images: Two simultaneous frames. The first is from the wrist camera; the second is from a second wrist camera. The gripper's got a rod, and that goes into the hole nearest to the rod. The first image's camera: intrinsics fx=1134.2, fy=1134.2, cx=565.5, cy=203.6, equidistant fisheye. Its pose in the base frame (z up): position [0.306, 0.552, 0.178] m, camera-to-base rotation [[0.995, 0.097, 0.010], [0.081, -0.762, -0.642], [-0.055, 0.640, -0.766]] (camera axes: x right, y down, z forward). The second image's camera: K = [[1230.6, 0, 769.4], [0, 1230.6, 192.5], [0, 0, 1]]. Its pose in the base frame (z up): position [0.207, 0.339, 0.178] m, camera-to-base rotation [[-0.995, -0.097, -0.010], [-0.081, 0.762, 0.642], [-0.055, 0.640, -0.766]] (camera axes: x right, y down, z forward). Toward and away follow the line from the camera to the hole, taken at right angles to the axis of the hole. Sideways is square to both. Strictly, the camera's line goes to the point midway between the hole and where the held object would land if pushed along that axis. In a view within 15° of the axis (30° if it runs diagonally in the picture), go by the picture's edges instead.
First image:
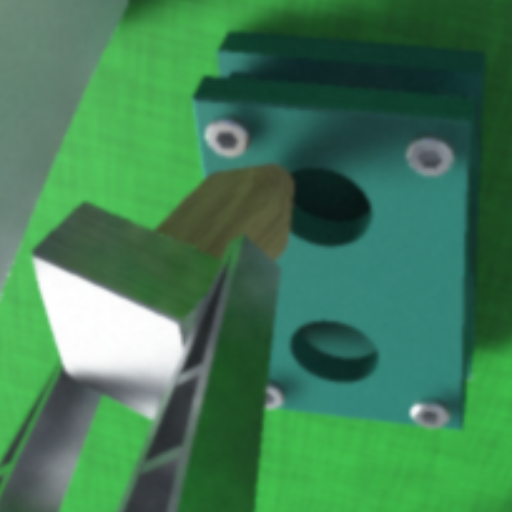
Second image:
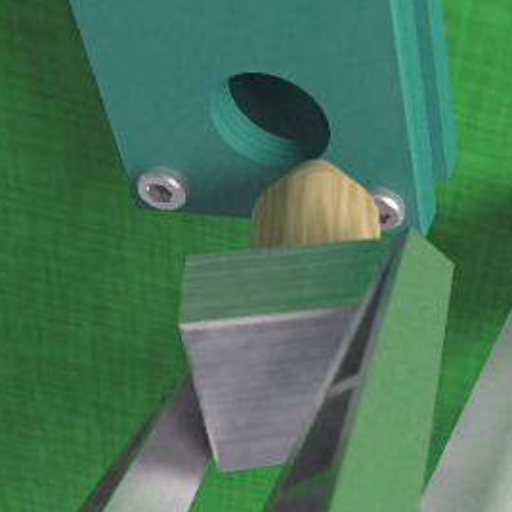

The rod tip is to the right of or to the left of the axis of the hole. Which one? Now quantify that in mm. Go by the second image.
right, 8.4 mm
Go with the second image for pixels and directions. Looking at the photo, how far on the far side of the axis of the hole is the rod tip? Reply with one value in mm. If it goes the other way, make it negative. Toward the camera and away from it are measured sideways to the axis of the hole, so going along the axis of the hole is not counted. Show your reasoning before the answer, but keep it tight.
The second image: tip at x=316, y=175, hole at x=270, y=121
The first image: tip at x=278, y=178, hole at x=321, y=208
Let g be the gap along the axis, d the offset away from the second image's camera, and s the offset to the right in the second image
s ≈ 8.4 mm
In the second image it looks 3.4 mm out along the axis: 0.69 g + 0.72 d - 0.02 s = 3.4
In the first image it looks -2.0 mm out along the axis: 0.68 g - 0.72 d - 0.17 s = -2.0
Solving: g = 2.2 mm, d = 2.9 mm
So: 2.9
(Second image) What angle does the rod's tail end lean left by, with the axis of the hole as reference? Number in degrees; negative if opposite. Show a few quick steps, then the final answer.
Tip at x=316, y=175
30 mm back along its center line: x=316, y=335
If it were straight, that would be at x=228, y=339
The difference has a component of 73.7 px right
At about 9.03 px/mm, that's 73.7 / 9.03 = 8.2 mm
Its tail end leans asin(8.2 / 30) = 16° that way, so its tip points left
So: -16
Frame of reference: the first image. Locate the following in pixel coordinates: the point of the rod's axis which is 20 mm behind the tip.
x=199, y=262
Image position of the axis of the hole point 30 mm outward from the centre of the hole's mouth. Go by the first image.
x=274, y=354
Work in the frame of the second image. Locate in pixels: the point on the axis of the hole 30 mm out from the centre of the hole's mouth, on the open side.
x=173, y=279
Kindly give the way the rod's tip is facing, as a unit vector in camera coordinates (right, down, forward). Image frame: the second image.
[-0.27, -0.63, 0.73]
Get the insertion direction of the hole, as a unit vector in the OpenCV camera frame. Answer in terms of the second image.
[0.05, -0.64, 0.77]
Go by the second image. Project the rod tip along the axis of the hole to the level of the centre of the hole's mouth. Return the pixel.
x=321, y=165
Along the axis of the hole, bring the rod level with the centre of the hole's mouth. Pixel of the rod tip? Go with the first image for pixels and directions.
x=281, y=169
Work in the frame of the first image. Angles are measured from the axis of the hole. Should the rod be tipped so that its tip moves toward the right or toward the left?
Its tip should move toward the left.
